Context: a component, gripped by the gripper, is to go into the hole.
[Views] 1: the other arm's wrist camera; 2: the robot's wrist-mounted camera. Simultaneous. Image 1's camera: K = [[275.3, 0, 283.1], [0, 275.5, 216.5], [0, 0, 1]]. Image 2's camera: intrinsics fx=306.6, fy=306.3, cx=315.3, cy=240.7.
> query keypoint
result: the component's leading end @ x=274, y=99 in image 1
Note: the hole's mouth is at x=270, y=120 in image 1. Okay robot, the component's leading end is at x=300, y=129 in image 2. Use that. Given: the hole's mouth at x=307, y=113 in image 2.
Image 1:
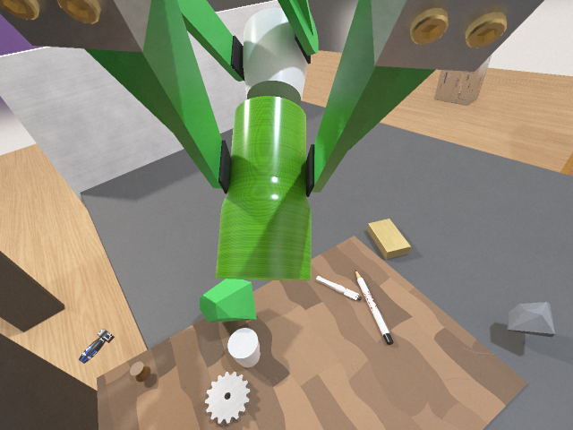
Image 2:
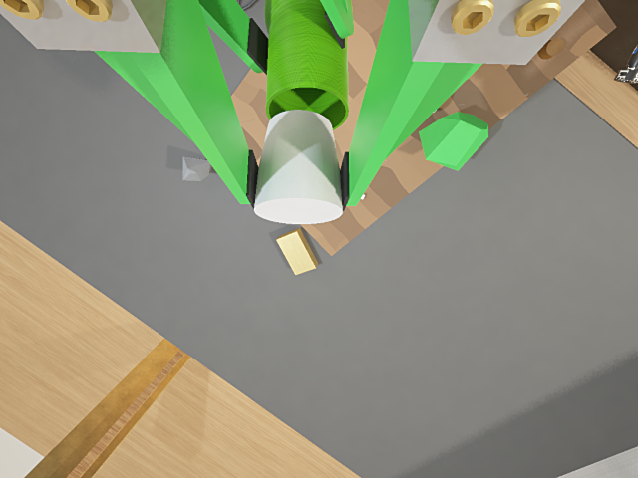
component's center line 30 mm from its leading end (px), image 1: x=275, y=51
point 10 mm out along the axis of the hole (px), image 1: x=271, y=103
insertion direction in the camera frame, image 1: [-0.03, 0.97, -0.25]
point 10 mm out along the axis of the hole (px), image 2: x=307, y=133
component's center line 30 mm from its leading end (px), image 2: x=299, y=195
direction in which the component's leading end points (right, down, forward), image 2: [0.01, -0.98, 0.20]
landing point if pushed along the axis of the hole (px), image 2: x=300, y=110
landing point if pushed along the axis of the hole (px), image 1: x=273, y=116
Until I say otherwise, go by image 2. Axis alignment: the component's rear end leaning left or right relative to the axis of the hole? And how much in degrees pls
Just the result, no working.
0°
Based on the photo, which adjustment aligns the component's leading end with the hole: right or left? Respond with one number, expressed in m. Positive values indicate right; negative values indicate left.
0.0030
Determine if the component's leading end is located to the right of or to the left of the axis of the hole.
left
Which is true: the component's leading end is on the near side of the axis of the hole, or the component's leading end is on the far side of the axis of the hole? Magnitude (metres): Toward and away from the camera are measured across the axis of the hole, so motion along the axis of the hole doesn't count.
near side, 0.0022 m
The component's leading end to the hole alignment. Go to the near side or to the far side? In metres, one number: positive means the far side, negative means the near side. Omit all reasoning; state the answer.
0.0022
